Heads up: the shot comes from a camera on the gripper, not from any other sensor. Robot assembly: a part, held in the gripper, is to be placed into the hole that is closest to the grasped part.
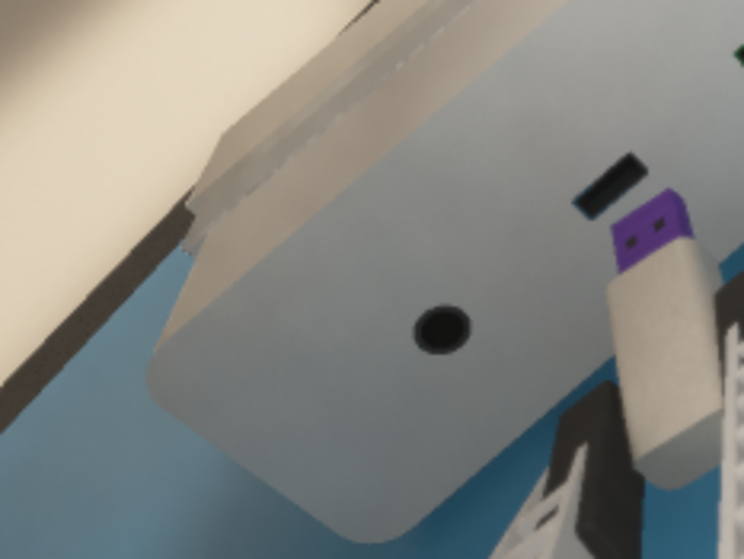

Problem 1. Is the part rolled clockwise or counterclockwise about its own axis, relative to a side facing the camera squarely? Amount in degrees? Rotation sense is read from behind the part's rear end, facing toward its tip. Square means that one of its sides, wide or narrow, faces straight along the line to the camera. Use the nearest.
Counterclockwise, 26 degrees
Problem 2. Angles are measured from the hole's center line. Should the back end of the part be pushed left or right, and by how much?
Right, 4°
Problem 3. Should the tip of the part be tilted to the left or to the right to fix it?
The tip should be tilted to the left.
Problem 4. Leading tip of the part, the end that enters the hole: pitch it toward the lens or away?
Away
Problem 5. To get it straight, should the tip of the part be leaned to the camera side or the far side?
Lean it 14° to the far side.
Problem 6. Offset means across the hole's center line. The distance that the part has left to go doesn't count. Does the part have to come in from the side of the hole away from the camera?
Yes
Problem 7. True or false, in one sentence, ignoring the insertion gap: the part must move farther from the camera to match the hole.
False, it must not move farther from the camera.
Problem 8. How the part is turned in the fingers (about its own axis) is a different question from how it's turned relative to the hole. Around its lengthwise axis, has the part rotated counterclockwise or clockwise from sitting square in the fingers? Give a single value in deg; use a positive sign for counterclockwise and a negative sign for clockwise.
0
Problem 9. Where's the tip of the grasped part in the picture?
(647, 212)
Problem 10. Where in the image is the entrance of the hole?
(610, 186)
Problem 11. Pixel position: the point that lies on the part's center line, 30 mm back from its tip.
(686, 388)
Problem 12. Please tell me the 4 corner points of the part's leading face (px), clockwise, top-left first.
(609, 225), (669, 185), (685, 199), (625, 238)
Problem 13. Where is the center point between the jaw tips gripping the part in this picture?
(680, 361)
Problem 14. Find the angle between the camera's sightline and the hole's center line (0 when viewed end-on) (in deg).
33 degrees
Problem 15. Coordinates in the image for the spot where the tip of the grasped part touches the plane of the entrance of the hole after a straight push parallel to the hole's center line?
(638, 186)
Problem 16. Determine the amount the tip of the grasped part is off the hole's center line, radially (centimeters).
0.5 cm
